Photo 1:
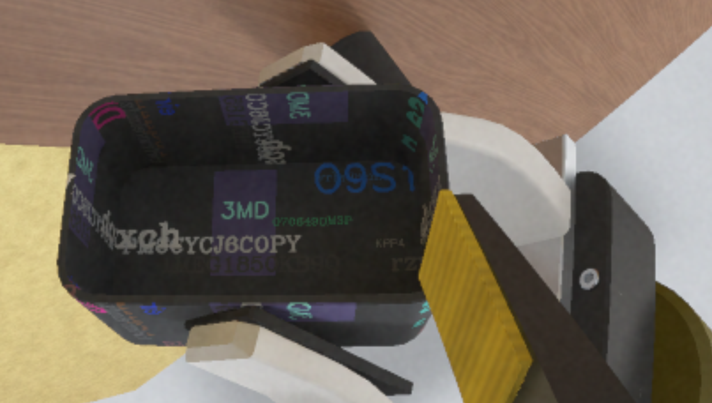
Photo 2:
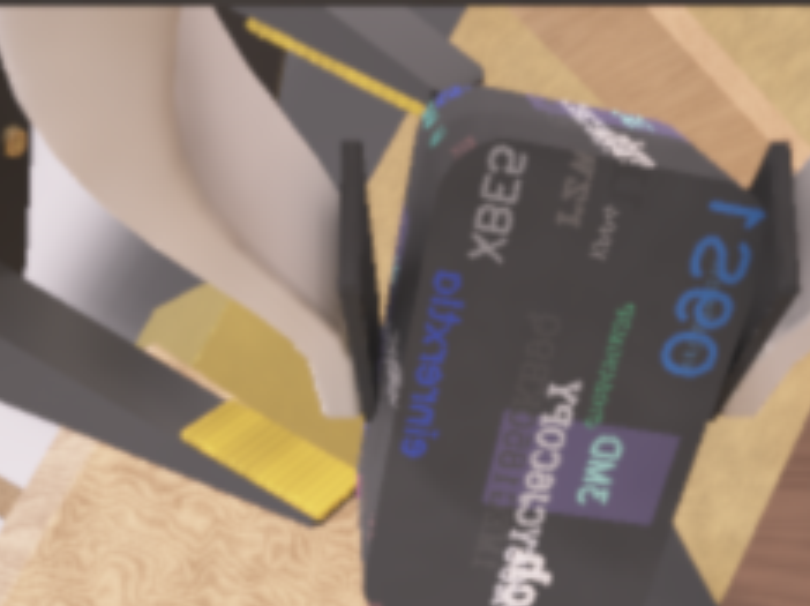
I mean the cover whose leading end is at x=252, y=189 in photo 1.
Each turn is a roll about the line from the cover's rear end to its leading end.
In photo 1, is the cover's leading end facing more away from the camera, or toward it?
toward
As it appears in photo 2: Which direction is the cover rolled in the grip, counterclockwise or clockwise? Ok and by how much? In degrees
11° clockwise
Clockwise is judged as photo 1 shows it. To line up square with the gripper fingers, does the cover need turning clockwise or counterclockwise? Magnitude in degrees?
11° clockwise
